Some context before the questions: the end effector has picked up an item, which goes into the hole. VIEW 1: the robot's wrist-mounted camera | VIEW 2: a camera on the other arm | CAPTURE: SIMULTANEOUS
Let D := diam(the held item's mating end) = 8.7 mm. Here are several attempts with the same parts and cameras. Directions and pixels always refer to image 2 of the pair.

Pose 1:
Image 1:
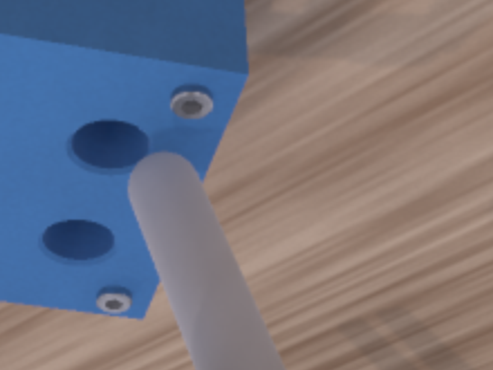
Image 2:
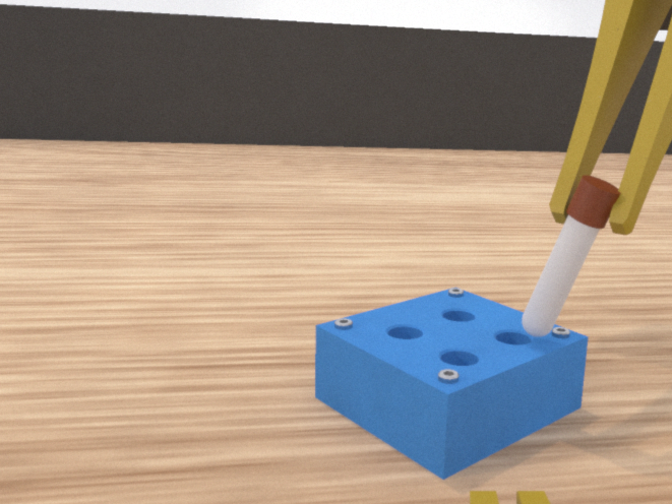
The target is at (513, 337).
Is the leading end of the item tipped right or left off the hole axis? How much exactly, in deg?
left, 18 degrees
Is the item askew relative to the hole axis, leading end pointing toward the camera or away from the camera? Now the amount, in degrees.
away, 6 degrees
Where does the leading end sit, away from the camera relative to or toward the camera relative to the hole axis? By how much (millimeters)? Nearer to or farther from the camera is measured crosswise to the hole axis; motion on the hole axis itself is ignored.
toward, 2.0 mm
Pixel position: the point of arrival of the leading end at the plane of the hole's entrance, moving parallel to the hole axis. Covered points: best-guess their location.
(531, 341)

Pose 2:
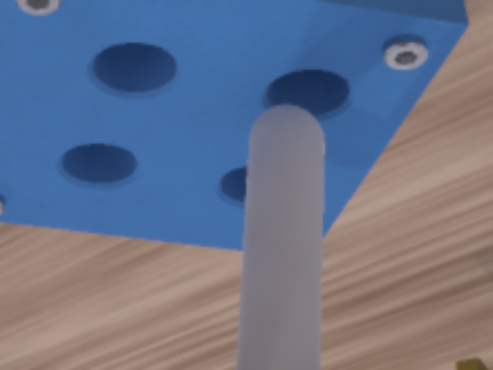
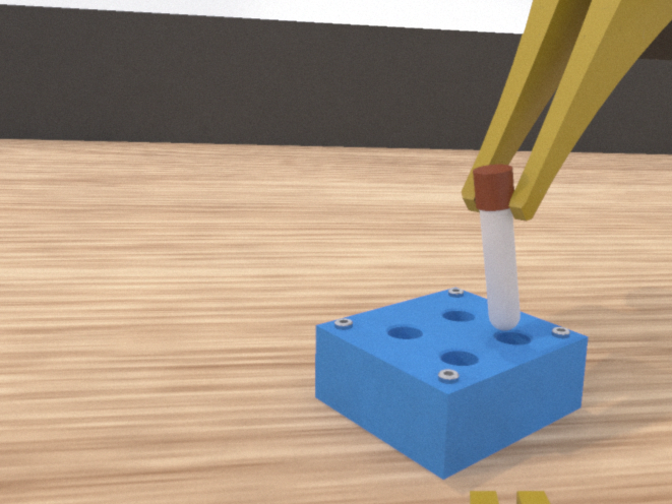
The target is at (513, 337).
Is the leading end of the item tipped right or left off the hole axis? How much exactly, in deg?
right, 8 degrees
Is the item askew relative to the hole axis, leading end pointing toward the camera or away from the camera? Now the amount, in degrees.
away, 5 degrees
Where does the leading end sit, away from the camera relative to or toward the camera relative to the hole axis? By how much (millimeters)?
away, 1.1 mm
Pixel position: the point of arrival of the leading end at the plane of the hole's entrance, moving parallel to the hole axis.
(505, 334)

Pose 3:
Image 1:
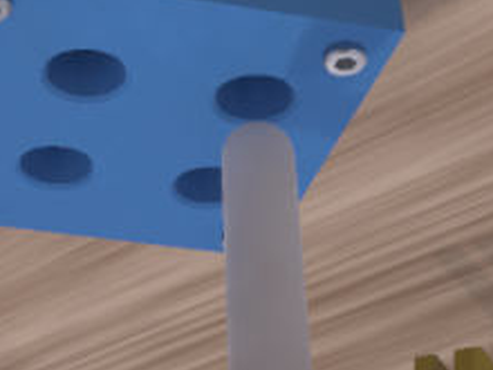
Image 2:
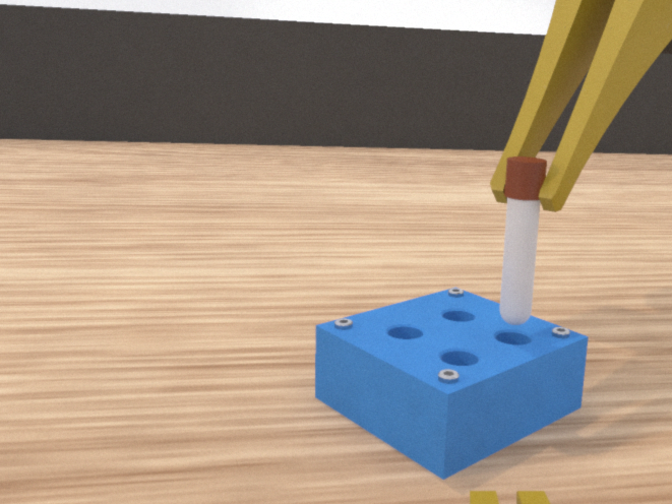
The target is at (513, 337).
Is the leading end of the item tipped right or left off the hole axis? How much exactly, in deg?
0 degrees
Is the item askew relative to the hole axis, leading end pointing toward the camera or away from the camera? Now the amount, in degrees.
0 degrees
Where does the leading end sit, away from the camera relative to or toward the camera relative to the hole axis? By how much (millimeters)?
0.0 mm
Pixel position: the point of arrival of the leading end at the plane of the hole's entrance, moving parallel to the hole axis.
(513, 337)

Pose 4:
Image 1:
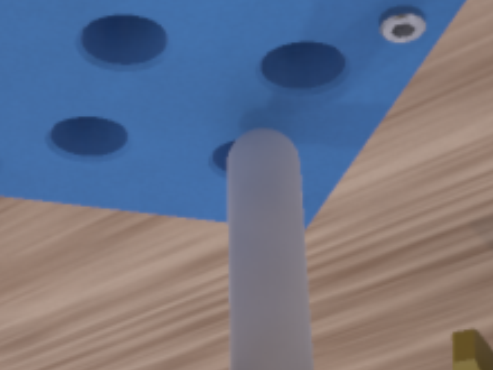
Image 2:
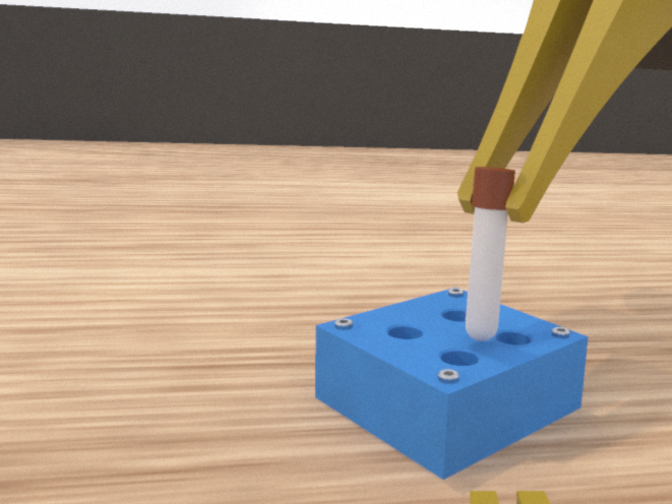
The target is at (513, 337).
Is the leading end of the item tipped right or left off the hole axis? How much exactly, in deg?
left, 1 degree
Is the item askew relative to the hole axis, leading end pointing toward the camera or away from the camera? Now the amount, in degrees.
toward, 5 degrees
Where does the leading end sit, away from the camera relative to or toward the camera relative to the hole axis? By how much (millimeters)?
toward, 8.5 mm
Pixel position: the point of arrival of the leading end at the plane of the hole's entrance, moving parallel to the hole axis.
(479, 346)

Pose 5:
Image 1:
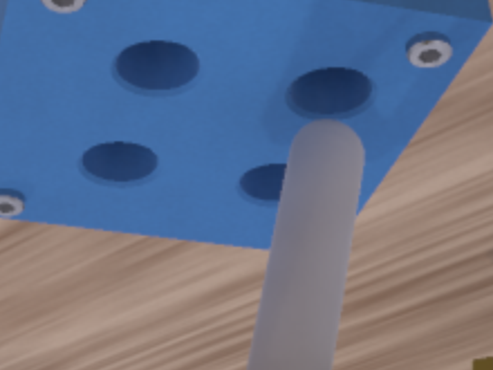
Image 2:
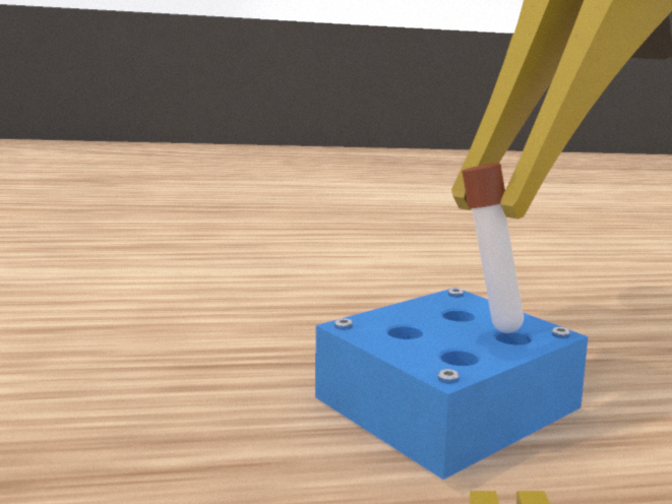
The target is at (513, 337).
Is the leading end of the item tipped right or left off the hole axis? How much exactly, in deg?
right, 14 degrees
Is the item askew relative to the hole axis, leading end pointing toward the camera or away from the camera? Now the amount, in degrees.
toward, 3 degrees
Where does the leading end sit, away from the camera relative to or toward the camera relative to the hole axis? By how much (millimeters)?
toward, 2.6 mm
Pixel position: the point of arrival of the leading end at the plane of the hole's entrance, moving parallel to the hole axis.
(509, 340)
